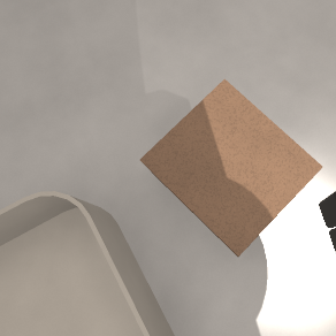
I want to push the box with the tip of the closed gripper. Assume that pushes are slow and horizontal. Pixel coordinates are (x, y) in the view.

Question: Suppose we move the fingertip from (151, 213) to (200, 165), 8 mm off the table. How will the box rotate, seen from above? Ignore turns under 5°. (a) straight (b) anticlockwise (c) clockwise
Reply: c
